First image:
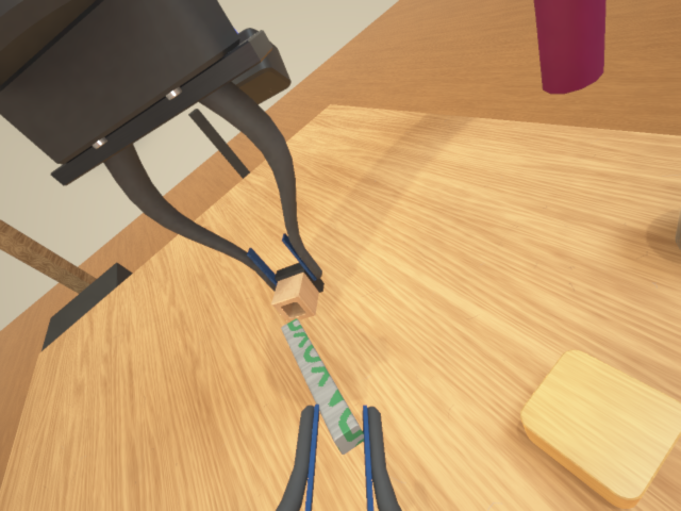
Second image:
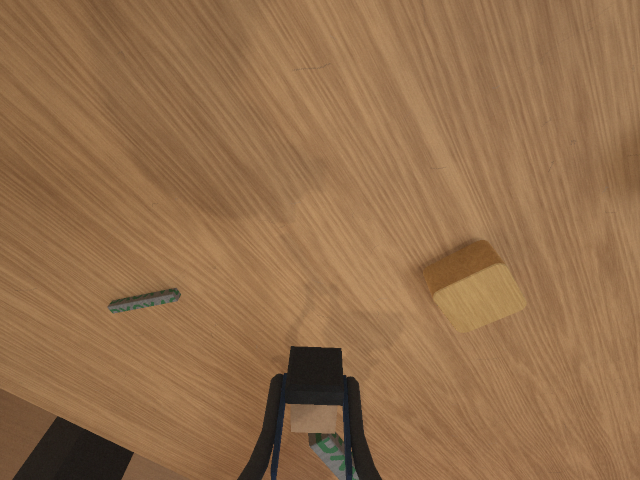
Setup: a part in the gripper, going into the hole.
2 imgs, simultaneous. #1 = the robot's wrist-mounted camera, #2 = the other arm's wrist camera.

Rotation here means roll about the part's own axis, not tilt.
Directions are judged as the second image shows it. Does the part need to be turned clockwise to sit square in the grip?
no

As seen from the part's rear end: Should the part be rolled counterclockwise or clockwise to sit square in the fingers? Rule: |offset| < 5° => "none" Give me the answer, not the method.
clockwise

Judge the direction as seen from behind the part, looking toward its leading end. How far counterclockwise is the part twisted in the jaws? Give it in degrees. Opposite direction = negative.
21.6

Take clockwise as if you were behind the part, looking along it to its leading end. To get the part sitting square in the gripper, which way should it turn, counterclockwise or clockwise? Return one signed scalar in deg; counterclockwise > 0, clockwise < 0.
-21.6
